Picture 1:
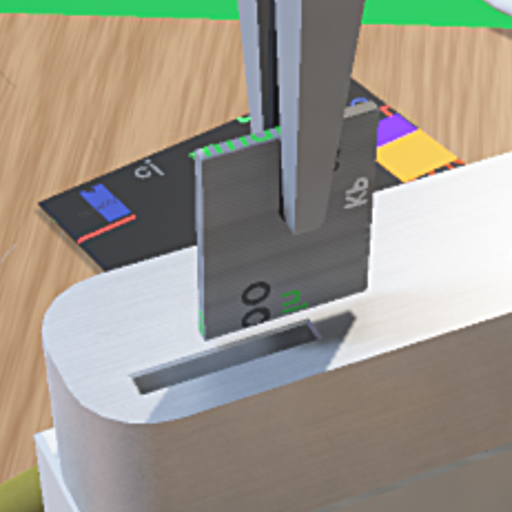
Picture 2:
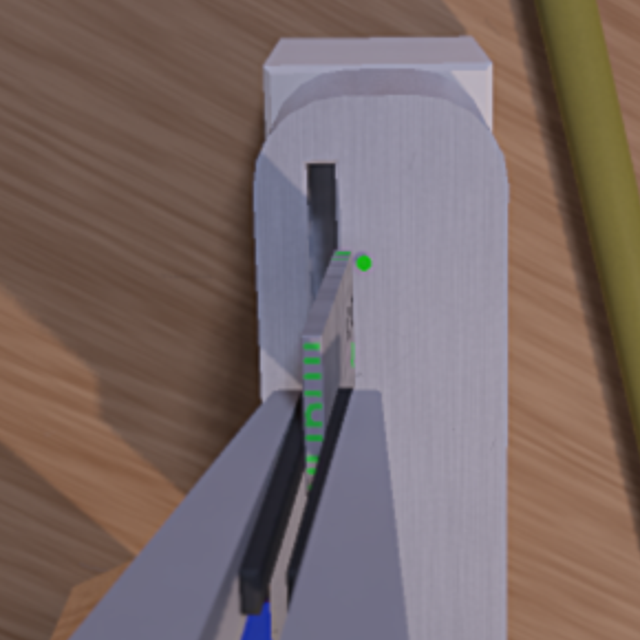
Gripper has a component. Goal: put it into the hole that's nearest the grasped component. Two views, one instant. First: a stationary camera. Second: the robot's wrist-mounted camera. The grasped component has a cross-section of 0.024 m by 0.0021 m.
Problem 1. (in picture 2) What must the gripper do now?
Tilt the component's tail end 5° right, pivoting on its leading end. Shift the component 4 mm left and 9 mm to the near side. Then guide it straight in.
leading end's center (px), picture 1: [283, 311]
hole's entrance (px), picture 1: [225, 356]
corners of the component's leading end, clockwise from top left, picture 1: [198, 332], [360, 281], [367, 291], [204, 342]
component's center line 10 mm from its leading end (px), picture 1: [285, 258]
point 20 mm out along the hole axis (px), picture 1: [220, 239]
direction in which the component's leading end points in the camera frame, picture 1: [0.00, 0.69, 0.72]
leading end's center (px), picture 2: [345, 342]
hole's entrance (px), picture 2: [323, 263]
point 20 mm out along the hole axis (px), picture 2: [317, 313]
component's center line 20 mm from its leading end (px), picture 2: [328, 403]
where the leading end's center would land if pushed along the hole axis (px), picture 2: [346, 336]
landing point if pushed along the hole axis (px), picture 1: [283, 323]
